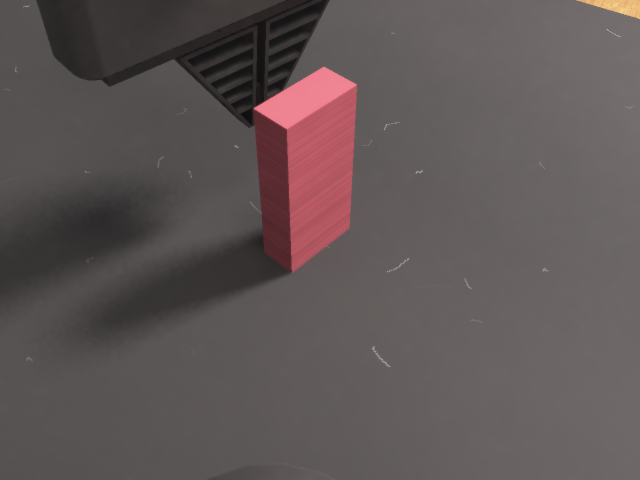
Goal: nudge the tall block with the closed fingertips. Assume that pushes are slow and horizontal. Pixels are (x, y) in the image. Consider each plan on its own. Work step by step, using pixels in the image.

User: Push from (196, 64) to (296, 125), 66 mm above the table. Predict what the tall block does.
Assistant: Center of mass: (307, 175)
The push is 66 mm up, and the edge of the base is 9 mm past the center of mass.
Tipping takes table friction over about 0.1, and most tables have more.
Answer: It starts to tip over.

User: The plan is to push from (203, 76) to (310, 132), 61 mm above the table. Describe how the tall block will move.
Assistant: Center of mass: (307, 175)
The push is 61 mm up, and the edge of the base is 10 mm past the center of mass.
Tipping takes table friction over about 0.2, and most tables have more.
Answer: It starts to tip over.
